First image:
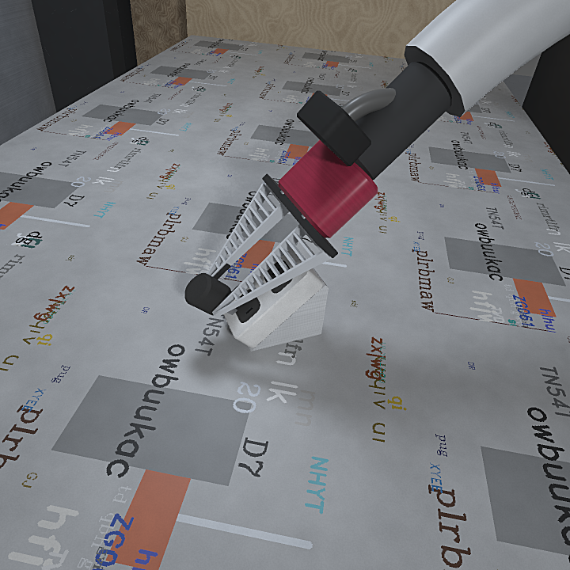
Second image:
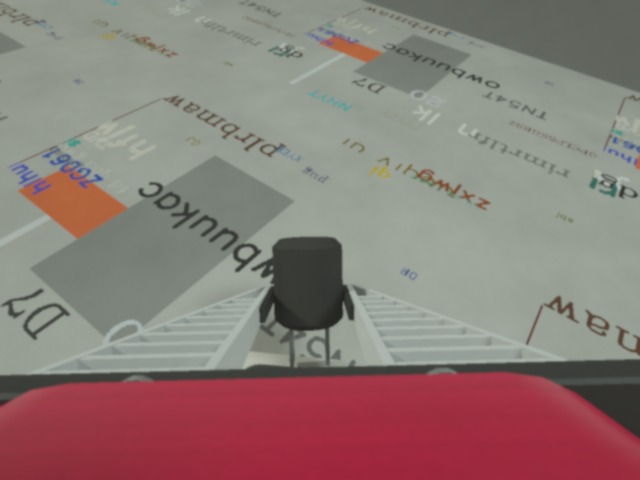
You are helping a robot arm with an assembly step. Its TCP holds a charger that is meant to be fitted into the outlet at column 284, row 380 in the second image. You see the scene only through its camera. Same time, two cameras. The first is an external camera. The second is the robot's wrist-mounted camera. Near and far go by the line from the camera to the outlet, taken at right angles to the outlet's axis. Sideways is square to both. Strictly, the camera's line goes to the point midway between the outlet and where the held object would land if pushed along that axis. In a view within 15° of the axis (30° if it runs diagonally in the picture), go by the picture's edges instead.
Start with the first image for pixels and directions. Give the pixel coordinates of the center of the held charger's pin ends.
(232, 307)

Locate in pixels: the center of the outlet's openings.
(246, 305)

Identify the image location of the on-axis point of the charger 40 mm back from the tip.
(200, 290)

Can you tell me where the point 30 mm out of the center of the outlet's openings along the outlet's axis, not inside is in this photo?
(222, 289)

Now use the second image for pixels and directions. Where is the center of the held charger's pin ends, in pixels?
(310, 363)

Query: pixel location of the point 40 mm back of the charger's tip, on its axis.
(307, 253)

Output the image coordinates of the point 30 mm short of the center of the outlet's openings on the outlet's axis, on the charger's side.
(292, 293)

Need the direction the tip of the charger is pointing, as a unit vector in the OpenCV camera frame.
[0.02, 1.00, 0.08]

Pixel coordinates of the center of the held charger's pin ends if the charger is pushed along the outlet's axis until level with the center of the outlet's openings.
(309, 368)

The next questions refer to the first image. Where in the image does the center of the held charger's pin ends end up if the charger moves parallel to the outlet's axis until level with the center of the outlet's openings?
(233, 308)

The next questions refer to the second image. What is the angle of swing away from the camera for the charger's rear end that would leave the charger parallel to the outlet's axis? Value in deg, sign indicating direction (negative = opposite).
-2

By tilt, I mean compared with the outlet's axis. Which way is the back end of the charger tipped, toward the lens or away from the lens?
Away from the lens

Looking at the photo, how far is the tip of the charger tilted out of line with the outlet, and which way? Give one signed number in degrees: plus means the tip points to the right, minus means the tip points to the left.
7°

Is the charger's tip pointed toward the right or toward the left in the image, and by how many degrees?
Toward the right, 7°

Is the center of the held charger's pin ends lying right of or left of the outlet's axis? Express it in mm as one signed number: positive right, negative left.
8.3

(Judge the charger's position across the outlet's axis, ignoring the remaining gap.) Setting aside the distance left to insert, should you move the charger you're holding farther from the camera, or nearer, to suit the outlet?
Nearer

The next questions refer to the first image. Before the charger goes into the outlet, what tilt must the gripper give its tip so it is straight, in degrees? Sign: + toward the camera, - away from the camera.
+6°

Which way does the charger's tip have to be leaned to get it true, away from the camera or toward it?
Toward
